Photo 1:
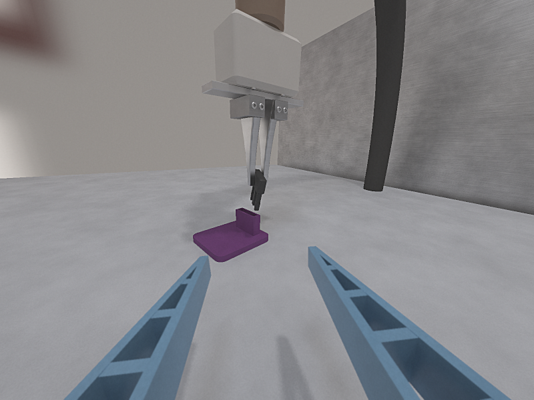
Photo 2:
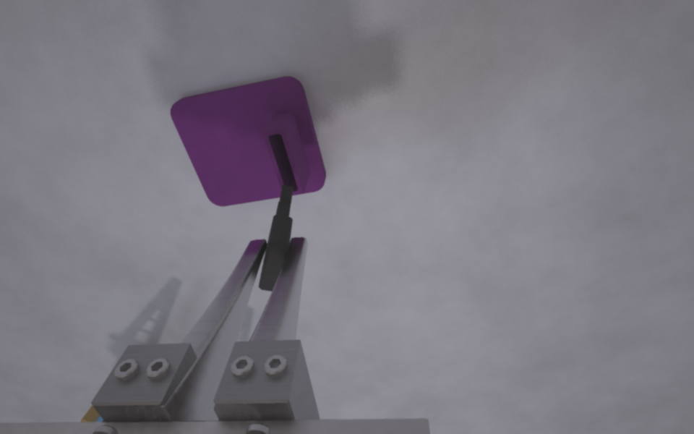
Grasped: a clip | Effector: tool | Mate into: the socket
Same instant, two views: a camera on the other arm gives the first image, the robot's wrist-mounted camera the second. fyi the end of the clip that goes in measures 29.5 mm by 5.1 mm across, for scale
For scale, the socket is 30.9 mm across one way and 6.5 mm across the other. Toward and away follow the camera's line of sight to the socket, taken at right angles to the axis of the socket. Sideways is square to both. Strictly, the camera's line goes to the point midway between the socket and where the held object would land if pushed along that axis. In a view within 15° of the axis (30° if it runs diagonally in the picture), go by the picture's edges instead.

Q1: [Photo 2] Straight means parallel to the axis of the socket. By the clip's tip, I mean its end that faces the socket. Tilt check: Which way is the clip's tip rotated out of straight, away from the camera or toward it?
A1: The tip is rotated 10° toward the camera.
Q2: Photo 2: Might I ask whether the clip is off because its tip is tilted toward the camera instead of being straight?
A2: Yes
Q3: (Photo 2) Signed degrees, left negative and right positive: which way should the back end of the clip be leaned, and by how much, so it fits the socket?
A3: -8°
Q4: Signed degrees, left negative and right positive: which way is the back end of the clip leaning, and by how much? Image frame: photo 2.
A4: +8°
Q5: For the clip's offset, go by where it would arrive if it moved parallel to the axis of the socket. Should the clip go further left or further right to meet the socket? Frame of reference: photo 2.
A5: left
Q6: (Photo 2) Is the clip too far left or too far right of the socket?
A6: right
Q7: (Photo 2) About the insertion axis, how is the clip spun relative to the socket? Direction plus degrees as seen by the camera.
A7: CW 29°
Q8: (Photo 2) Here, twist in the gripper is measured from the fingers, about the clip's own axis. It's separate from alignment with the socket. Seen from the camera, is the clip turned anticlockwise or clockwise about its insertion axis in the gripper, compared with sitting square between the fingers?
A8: Clockwise
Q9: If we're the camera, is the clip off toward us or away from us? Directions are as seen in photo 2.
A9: away from us
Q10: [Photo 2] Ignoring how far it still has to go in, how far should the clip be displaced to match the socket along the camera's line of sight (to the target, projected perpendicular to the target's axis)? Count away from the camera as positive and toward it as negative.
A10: -13 mm
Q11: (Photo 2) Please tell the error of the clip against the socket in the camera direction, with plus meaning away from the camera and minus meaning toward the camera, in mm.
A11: +13 mm
